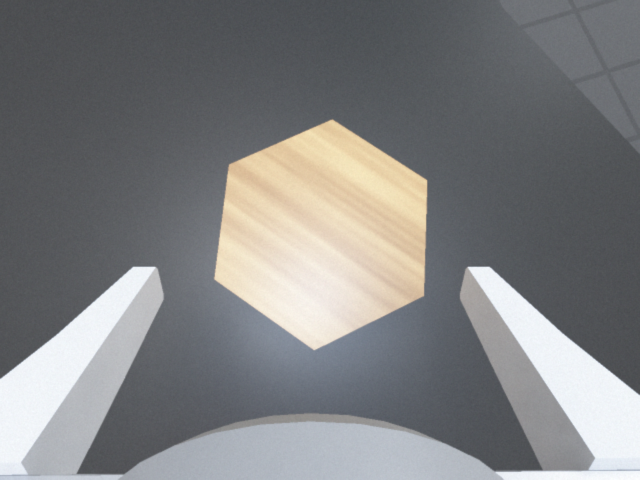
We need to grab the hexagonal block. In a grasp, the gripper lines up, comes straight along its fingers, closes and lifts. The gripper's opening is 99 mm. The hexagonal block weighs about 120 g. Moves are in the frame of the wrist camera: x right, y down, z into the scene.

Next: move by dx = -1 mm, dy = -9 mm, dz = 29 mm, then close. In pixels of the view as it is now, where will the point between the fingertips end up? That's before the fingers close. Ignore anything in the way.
[312, 251]

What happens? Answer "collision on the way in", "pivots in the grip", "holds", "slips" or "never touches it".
holds

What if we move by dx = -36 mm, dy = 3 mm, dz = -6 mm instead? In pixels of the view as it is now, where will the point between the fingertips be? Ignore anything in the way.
[196, 294]

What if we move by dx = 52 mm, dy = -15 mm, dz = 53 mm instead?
[428, 236]

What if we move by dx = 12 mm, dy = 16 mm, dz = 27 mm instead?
[344, 314]

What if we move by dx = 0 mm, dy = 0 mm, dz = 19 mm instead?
[314, 276]

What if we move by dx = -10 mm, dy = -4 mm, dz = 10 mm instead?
[284, 268]

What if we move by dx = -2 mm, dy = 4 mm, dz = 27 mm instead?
[310, 283]

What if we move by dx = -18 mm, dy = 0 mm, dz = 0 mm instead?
[259, 281]

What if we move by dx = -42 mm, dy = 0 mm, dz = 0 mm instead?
[183, 281]
